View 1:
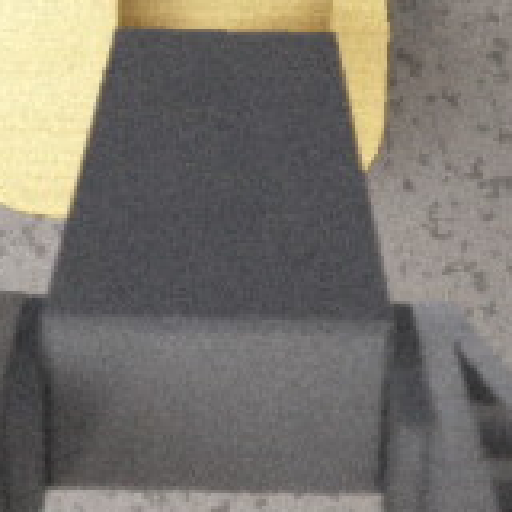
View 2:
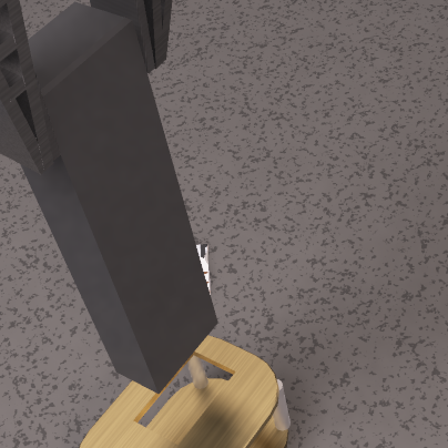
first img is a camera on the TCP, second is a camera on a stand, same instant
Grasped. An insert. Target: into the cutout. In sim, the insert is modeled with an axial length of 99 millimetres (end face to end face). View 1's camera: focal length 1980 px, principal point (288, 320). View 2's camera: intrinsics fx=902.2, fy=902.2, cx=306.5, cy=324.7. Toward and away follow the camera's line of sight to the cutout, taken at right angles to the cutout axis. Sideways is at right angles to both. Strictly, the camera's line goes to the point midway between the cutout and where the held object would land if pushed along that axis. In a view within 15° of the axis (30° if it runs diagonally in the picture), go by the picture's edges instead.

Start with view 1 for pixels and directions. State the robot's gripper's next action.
It's lined up and straight, so slide it straight in.
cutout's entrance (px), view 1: (223, 43)
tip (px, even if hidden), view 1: (224, 87)
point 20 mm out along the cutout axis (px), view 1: (222, 80)
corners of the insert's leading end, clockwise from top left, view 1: (121, 31), (329, 37), (324, 140), (121, 135)
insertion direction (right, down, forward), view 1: [-0.02, -0.37, 0.93]
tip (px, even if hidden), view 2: (168, 348)
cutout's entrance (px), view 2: (185, 395)
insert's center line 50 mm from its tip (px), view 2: (122, 224)
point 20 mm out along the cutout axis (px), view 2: (171, 356)
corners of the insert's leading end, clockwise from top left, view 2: (177, 308), (214, 325), (159, 392), (121, 372)
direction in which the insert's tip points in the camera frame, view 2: [0.10, 0.61, 0.79]
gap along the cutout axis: 23.5 mm
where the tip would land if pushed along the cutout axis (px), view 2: (185, 395)
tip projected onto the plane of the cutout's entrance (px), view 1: (225, 42)
